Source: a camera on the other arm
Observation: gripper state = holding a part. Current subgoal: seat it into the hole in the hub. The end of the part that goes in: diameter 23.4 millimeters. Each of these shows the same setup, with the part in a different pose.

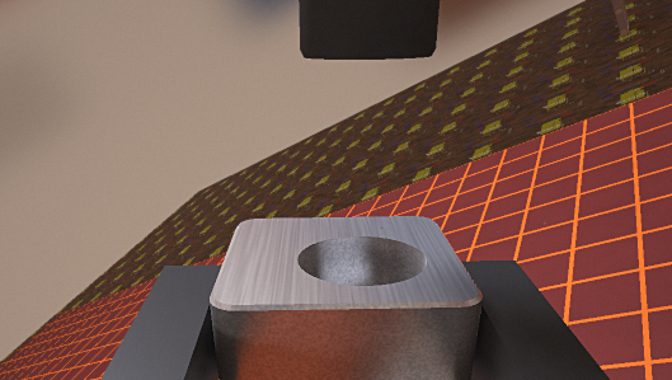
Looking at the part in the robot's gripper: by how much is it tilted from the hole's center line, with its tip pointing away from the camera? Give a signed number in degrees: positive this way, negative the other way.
0.0
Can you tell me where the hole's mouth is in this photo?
[361, 258]
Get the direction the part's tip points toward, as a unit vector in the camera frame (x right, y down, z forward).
[0.01, 0.89, 0.46]

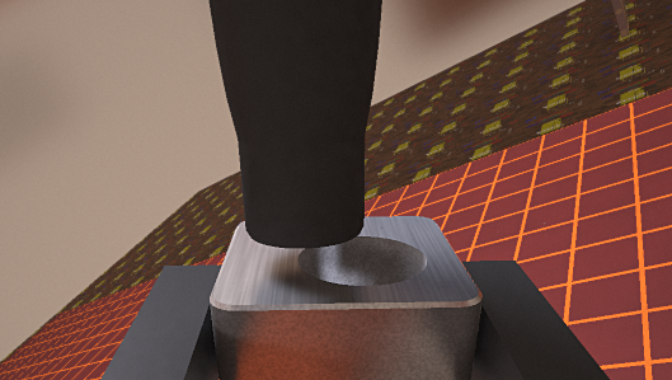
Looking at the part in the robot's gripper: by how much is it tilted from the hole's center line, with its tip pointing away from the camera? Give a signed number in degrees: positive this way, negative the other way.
-2.1
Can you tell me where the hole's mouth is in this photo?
[361, 258]
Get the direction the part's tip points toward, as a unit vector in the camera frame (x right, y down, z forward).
[0.03, 0.90, 0.43]

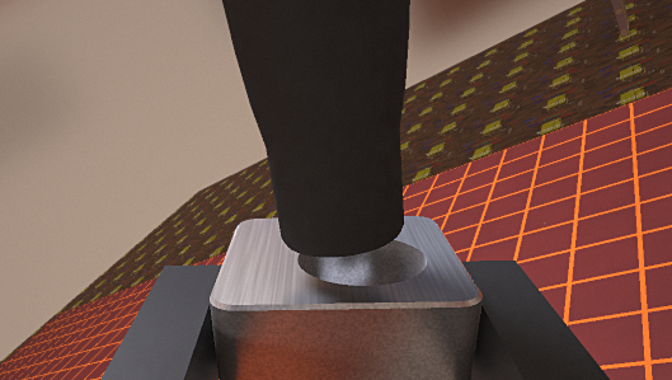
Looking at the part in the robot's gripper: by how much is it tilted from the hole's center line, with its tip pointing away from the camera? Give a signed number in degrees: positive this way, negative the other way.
3.1
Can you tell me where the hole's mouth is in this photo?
[361, 258]
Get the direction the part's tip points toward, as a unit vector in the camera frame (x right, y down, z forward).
[0.13, 0.86, 0.50]

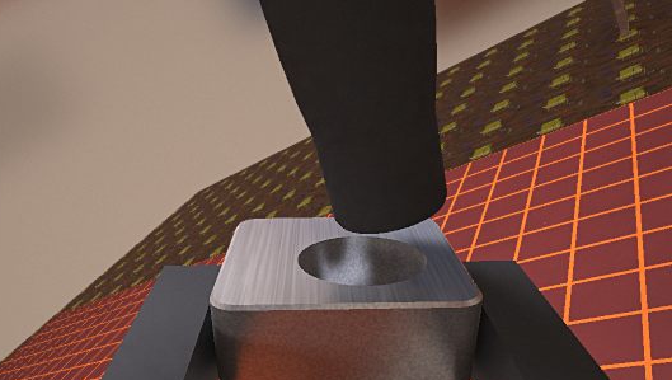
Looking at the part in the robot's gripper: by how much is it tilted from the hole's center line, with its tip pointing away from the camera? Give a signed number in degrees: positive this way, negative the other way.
6.4
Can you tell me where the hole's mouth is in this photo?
[361, 258]
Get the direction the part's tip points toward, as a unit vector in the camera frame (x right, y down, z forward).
[0.26, 0.82, 0.52]

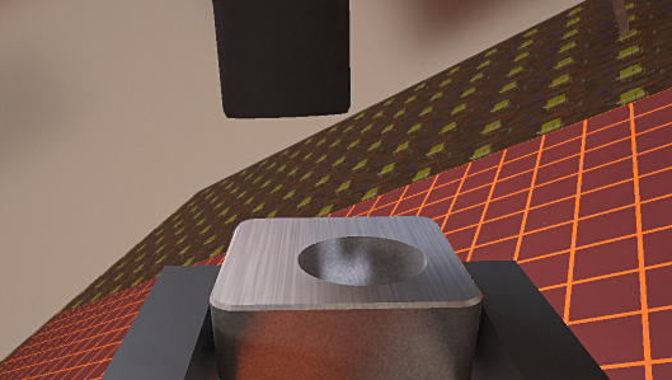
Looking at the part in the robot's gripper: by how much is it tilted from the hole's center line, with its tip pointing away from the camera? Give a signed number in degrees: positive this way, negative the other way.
-5.4
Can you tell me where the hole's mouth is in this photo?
[361, 258]
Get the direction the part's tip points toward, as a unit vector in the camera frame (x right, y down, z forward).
[0.04, 0.93, 0.37]

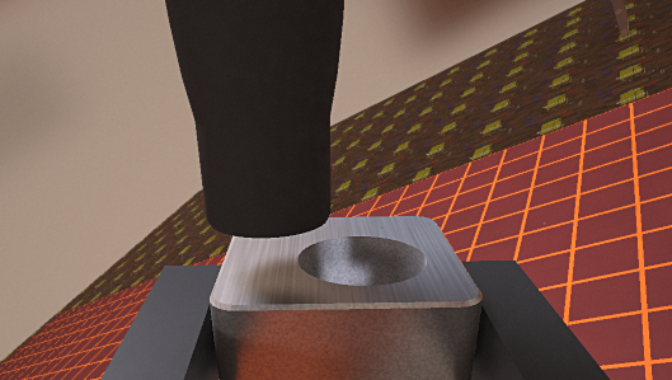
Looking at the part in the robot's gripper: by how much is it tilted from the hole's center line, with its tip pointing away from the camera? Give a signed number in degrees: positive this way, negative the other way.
-0.5
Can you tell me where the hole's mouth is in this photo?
[361, 258]
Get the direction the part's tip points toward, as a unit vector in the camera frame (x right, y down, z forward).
[0.02, 0.89, 0.45]

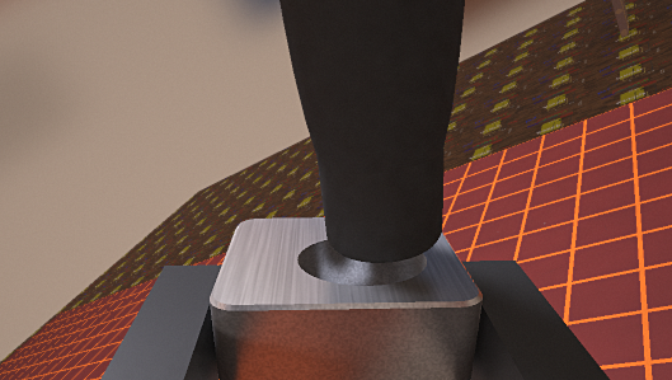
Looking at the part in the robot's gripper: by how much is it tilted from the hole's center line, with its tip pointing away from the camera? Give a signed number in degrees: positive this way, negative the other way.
9.1
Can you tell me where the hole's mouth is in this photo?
[361, 258]
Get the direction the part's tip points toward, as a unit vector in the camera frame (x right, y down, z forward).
[0.12, 0.80, 0.58]

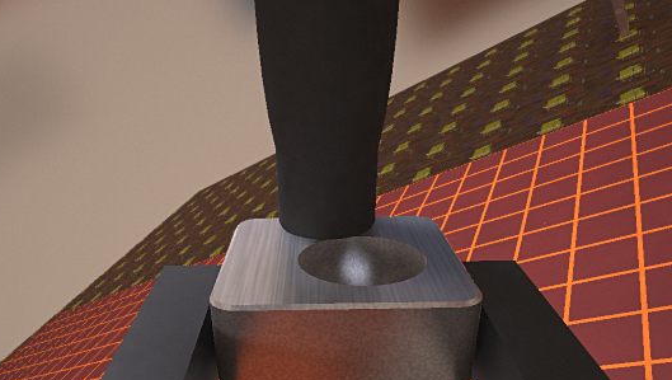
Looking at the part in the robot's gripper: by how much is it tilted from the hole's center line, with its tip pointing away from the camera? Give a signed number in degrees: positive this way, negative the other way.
0.6
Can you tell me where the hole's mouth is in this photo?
[361, 258]
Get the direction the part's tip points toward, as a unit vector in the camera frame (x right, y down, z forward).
[0.01, 0.88, 0.47]
